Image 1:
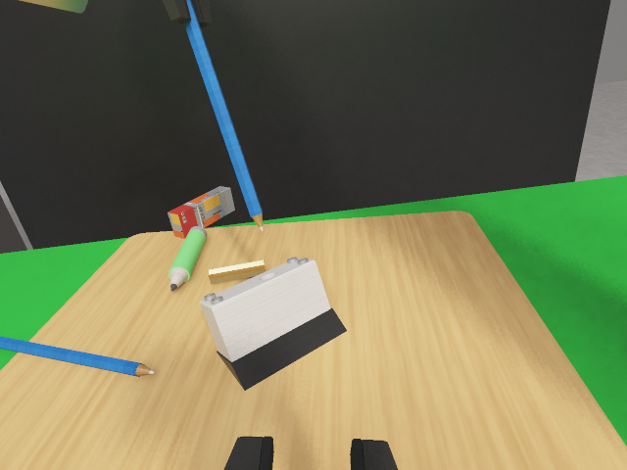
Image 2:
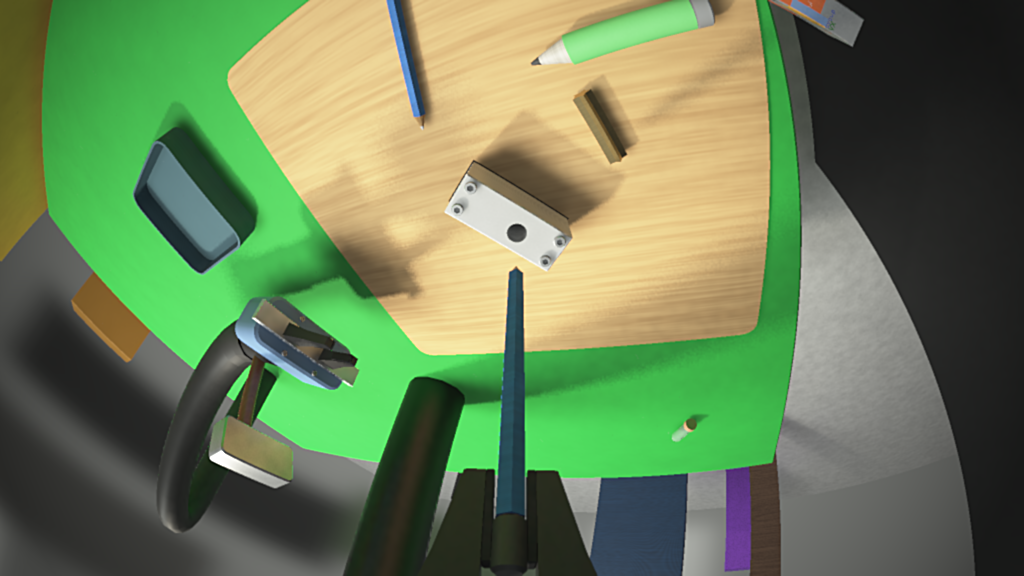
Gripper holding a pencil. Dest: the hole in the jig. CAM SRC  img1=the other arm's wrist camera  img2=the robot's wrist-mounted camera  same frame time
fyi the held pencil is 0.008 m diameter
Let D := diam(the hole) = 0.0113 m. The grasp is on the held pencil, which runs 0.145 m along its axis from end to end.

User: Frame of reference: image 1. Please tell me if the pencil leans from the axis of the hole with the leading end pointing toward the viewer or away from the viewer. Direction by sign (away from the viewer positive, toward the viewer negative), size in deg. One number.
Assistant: 0.0
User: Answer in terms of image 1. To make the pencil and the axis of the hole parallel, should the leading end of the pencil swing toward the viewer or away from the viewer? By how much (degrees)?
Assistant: 0.0 deg
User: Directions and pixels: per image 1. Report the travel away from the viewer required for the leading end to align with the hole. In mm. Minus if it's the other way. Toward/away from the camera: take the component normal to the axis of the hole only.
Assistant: +4.2
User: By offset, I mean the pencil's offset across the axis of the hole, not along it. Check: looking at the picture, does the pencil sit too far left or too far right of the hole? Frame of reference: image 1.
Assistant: Too far right
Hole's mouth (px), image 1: (268, 276)
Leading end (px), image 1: (262, 230)
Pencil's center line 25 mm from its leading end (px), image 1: (248, 189)
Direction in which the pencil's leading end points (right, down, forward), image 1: [0.30, 0.94, 0.17]
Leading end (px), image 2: (516, 266)
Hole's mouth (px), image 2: (516, 233)
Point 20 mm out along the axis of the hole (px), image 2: (516, 247)
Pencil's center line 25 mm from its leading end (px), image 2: (515, 291)
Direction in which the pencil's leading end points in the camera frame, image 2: [0.02, -0.49, 0.87]
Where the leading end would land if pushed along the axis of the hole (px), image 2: (516, 244)
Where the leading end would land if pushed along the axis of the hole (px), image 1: (277, 274)
